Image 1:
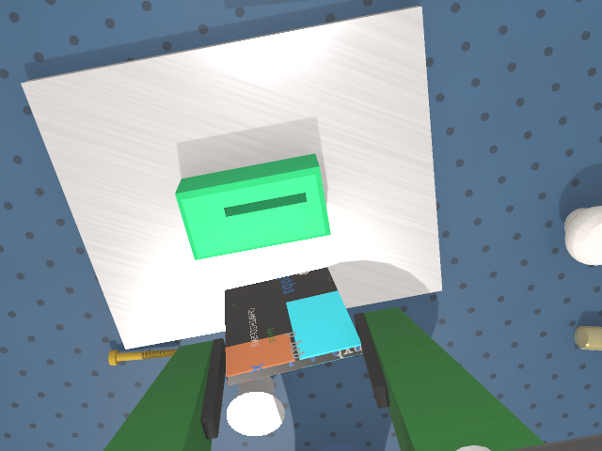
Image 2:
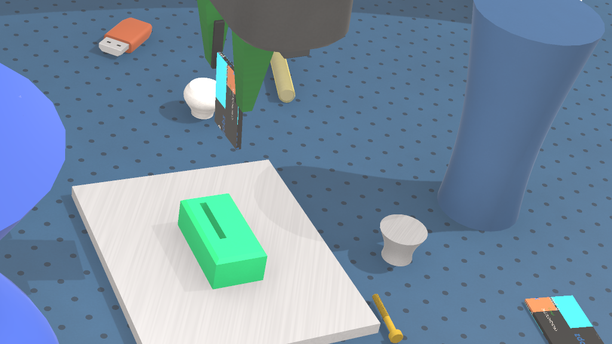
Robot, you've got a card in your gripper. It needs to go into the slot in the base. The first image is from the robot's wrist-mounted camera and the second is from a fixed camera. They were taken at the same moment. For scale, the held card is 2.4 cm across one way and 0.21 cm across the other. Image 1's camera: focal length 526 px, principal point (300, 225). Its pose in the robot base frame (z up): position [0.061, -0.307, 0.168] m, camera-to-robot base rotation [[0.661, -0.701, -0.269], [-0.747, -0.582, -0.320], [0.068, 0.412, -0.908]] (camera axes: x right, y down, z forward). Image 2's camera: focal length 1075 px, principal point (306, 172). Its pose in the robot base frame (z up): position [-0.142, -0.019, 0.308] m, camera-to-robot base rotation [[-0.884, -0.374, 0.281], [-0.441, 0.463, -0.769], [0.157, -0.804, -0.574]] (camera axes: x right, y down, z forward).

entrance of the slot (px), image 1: (265, 204)
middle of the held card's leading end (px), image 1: (277, 282)
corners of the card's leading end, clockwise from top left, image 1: (224, 289), (327, 266), (328, 274), (226, 297)
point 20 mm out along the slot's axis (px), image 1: (266, 233)
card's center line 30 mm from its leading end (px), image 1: (294, 358)
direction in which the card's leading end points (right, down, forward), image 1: [-0.14, -0.35, 0.93]
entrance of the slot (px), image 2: (212, 220)
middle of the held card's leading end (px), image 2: (227, 135)
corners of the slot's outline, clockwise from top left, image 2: (199, 203), (205, 202), (226, 237), (220, 239)
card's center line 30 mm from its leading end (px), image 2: (230, 69)
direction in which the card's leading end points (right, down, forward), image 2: [-0.08, 0.84, 0.53]
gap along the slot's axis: 43 mm
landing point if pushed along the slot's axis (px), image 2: (216, 216)
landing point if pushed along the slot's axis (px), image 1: (273, 210)

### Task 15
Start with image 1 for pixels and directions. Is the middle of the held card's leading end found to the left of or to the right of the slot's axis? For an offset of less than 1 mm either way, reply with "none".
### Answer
right

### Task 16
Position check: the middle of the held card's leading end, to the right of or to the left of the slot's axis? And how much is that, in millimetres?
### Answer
right, 2 mm

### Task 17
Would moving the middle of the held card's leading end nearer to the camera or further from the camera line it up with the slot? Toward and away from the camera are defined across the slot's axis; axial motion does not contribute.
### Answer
nearer

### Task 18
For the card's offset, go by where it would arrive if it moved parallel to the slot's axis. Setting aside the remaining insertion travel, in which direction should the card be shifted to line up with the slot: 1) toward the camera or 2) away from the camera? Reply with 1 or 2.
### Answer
1

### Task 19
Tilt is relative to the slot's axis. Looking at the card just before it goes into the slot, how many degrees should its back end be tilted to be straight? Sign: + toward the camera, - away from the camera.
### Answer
-4°

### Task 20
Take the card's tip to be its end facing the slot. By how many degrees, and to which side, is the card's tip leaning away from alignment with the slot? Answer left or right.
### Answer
4 degrees, left

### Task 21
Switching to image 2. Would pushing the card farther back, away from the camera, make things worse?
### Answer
Yes

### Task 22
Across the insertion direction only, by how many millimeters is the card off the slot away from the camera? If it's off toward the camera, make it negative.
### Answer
+3 mm

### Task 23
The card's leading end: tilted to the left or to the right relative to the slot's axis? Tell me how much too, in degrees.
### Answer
right, 5°

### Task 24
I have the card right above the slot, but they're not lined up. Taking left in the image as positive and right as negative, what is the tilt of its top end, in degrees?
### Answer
5°
